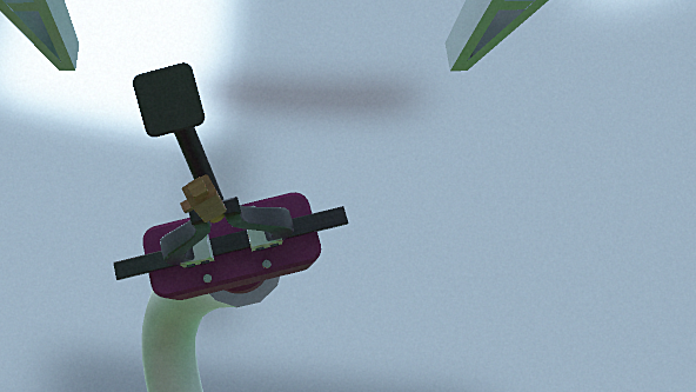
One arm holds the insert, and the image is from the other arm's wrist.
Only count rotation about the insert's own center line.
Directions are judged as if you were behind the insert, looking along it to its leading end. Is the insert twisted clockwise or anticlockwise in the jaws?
Clockwise
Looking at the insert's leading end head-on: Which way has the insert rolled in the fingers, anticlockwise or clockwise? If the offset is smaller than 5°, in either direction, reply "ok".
Anticlockwise
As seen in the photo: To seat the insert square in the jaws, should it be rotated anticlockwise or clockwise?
Clockwise
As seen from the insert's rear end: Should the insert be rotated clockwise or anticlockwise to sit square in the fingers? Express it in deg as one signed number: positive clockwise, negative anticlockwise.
-15
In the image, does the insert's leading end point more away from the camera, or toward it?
Toward
